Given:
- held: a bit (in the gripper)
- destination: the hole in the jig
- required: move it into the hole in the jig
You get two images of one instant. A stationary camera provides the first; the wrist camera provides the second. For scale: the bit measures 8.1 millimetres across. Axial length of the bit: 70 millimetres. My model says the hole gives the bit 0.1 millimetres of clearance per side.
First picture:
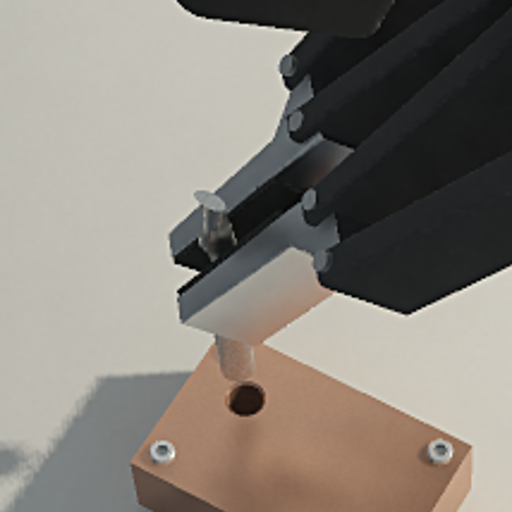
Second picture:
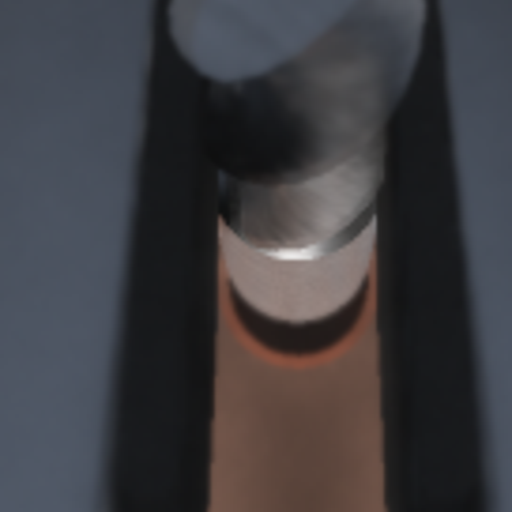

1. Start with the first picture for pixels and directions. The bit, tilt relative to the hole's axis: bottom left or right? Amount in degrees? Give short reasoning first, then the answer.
Bottom at (237, 368)
50 mm back along its center line: (218, 252)
If it were straight, that would be at (223, 252)
The difference has a component of 4.8 px left
At about 4.64 px/mm, that's 4.8 / 4.64 = 1.0 mm
Its upper end leans asin(1.0 / 50) = 1° that way, so its bottom points right
So: Right, 1°
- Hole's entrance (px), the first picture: (245, 398)
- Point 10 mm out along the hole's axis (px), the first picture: (242, 377)
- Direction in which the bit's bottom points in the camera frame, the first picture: [0.07, 0.59, 0.81]
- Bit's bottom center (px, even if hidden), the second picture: (297, 244)
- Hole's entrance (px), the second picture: (298, 280)
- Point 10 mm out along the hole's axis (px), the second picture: (297, 266)
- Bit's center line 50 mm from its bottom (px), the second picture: (297, 88)
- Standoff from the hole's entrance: 14.3 mm
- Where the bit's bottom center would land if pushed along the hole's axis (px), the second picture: (298, 266)
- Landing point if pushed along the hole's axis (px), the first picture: (241, 399)
